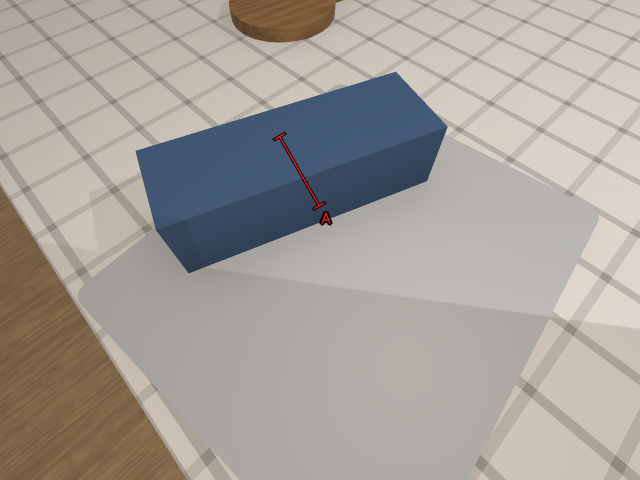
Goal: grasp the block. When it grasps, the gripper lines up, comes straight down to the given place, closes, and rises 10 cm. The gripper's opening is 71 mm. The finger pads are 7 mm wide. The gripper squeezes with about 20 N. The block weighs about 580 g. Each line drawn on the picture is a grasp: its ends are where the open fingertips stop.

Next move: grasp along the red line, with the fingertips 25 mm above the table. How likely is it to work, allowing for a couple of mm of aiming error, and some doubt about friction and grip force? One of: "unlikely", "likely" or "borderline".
likely
